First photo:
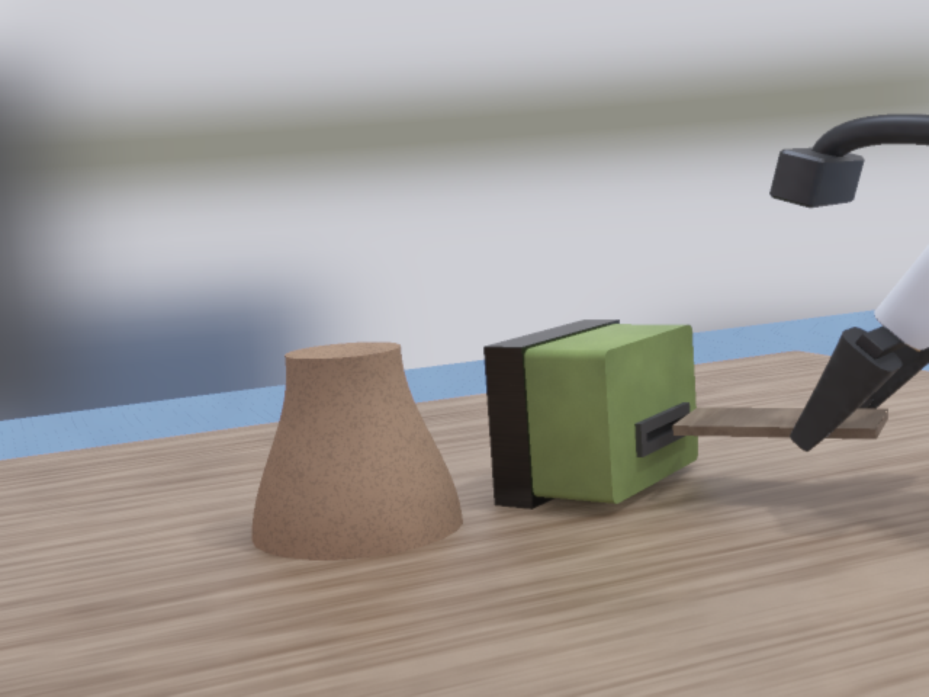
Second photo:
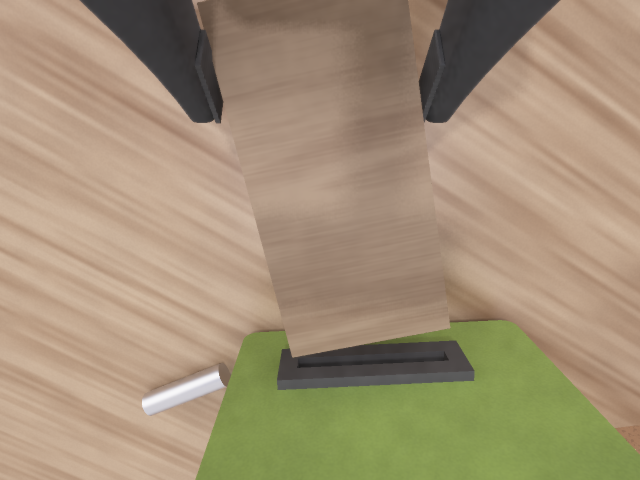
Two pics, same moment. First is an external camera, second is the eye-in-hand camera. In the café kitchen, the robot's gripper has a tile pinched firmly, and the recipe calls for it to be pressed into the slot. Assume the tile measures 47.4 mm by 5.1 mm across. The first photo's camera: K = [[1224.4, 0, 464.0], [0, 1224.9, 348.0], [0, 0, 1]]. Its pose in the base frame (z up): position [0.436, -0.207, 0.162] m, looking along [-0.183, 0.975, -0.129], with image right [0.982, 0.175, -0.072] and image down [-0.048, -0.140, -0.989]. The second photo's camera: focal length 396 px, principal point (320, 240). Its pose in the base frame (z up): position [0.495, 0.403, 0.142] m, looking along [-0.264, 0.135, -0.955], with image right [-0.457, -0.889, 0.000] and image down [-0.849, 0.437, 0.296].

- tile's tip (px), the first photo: (685, 420)
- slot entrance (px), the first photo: (667, 428)
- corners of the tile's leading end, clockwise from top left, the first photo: (672, 425), (697, 407), (697, 416), (673, 435)
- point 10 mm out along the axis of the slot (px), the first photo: (685, 429)
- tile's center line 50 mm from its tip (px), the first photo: (784, 422)
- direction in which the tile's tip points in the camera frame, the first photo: [-0.90, 0.01, 0.43]
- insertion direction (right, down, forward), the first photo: [-0.83, -0.01, 0.56]
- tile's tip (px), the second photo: (369, 339)
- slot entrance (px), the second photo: (371, 359)
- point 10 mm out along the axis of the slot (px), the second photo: (371, 331)
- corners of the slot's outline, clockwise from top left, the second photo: (297, 358), (444, 350), (449, 360), (297, 367)
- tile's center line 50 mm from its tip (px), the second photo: (337, 176)
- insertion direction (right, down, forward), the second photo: [0.06, 0.95, 0.30]
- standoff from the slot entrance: 10 mm
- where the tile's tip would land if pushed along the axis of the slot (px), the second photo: (370, 367)
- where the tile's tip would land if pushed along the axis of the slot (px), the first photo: (667, 419)
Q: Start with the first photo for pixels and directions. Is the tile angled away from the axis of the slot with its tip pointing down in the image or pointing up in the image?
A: down
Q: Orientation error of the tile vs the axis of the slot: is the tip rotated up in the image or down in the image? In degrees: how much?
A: down, 2°
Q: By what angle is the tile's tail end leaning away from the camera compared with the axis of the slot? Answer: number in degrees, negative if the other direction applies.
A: +9
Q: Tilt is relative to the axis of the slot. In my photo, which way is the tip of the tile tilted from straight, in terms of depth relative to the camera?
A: Toward the camera
